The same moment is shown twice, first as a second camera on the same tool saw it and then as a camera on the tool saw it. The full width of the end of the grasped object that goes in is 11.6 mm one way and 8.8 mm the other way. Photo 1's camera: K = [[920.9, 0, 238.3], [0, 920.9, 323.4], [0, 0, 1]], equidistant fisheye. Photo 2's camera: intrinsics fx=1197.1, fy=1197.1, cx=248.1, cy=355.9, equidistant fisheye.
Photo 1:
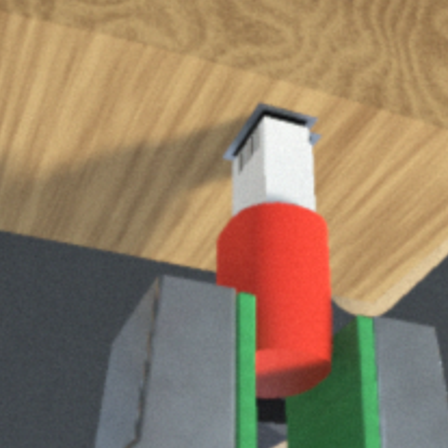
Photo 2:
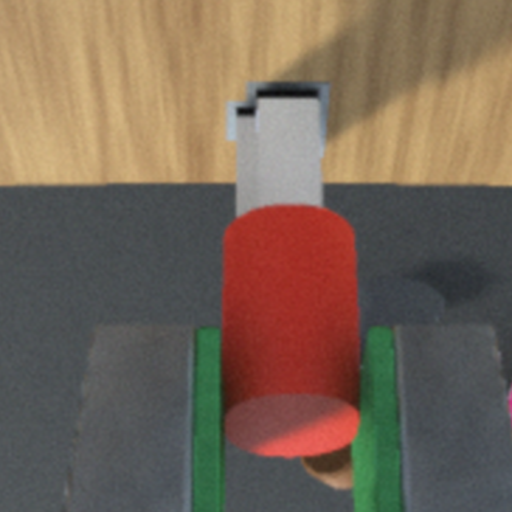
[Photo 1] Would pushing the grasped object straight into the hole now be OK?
Yes. It's lined up and straight, so guide it straight in.
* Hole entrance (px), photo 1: (269, 138)
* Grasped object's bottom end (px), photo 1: (269, 144)
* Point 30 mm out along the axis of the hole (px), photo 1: (272, 325)
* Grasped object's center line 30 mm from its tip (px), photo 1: (273, 333)
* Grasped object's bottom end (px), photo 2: (286, 129)
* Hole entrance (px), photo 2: (286, 121)
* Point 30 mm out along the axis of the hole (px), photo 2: (291, 363)
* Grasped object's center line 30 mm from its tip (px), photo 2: (290, 373)
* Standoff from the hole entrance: 1.1 mm
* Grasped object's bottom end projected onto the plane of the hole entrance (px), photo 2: (286, 121)
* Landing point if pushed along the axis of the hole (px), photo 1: (269, 138)
